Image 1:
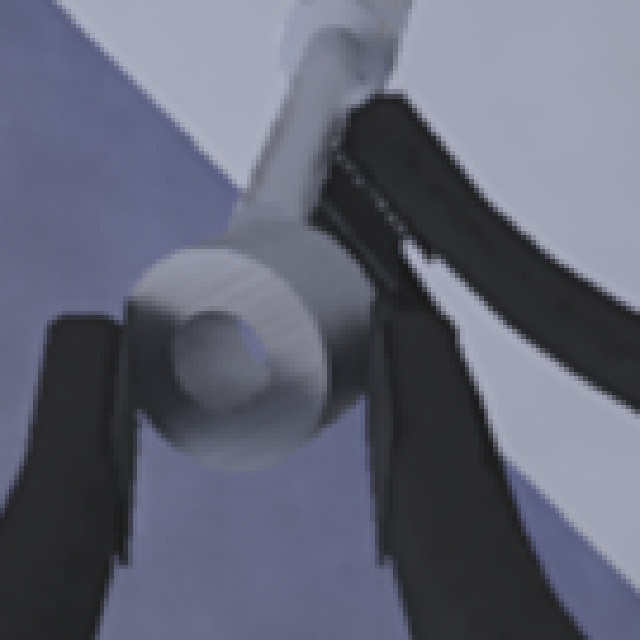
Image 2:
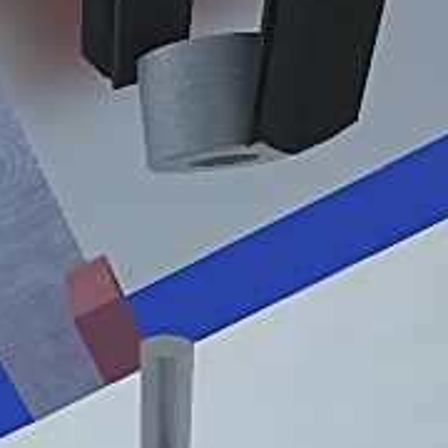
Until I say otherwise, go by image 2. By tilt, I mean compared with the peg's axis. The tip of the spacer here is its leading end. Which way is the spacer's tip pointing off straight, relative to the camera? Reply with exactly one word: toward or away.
toward
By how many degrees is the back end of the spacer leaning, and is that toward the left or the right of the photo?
8°, toward the left.
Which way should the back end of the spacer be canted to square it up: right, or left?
It should be canted right.
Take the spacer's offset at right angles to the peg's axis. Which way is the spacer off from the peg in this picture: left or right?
right
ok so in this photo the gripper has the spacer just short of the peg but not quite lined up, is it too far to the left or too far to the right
too far to the right
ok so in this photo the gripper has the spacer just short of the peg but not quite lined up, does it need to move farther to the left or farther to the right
farther to the left
